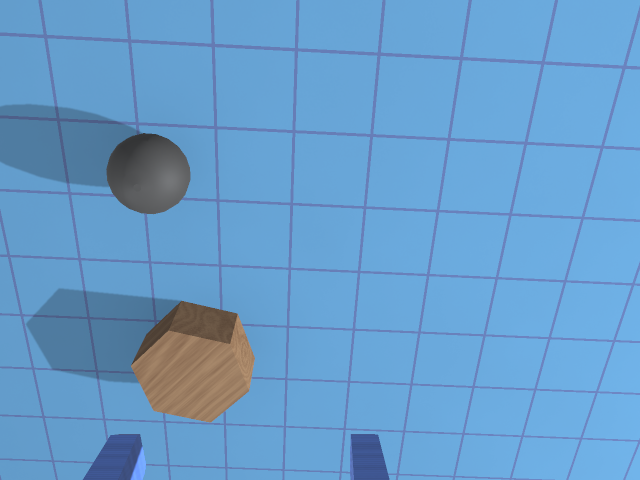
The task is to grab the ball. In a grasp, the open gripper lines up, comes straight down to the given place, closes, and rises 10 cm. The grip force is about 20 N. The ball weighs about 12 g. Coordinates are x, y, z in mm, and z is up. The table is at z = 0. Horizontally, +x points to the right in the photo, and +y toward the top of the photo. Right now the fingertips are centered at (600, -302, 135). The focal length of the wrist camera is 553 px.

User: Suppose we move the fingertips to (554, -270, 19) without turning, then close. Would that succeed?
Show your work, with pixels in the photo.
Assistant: Open fingertips: (102, 179) and (228, 178)
Their height above the table: 19 mm
Way in: clear.
The fingers overlap it by 14 mm from their tips.
Width at the pads: 33 mm
Once gripped, the pads press on it about 10° from head-on.
Weight: about 12 g
Center of mass: (149, 174), 1 mm horizontally from the middle of where it's gripped
The pads can hold that.
Answer: Yes

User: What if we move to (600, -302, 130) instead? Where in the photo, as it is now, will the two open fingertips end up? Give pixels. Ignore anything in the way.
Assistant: (148, 436) and (349, 435)

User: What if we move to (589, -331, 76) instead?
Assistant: (168, 385) and (310, 384)
